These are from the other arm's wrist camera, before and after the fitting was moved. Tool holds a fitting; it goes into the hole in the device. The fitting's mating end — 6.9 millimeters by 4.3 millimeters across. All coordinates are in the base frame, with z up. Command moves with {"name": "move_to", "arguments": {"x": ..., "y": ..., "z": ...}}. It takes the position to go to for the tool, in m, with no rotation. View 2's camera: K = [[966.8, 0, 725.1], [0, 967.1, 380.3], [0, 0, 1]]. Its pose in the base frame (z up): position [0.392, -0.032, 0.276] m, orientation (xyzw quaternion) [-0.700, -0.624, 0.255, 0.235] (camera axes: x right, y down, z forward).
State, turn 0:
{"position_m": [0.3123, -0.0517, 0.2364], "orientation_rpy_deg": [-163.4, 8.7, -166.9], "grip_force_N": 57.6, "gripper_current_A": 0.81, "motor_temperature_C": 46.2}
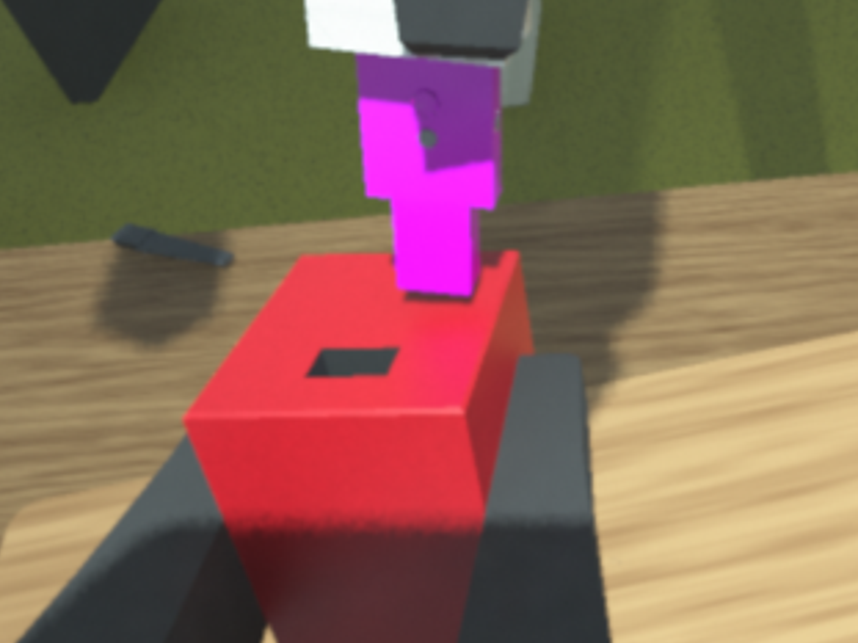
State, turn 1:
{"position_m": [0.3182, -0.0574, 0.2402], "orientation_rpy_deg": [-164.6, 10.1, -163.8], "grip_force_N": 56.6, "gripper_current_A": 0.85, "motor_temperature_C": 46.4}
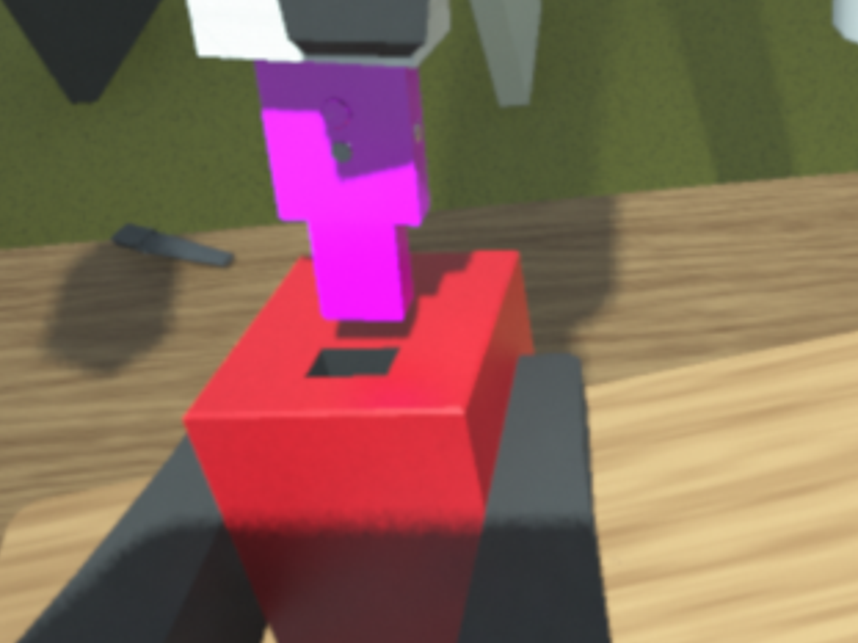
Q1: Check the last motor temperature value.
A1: 46.4 C
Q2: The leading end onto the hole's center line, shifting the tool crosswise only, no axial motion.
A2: {"name": "move_to", "arguments": {"x": 0.3208, "y": -0.0590, "z": 0.2410}}
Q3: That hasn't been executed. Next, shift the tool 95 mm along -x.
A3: {"name": "move_to", "arguments": {"x": 0.2232, "y": -0.0574, "z": 0.2402}}
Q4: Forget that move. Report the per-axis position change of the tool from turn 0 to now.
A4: [0.0059, -0.0057, 0.0038]
